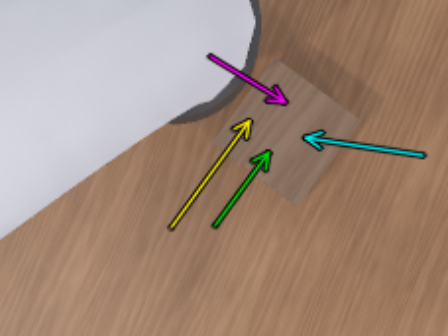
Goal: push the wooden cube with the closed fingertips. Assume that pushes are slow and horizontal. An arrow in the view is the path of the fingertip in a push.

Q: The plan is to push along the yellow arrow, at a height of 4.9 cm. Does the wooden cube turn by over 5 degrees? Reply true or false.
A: true
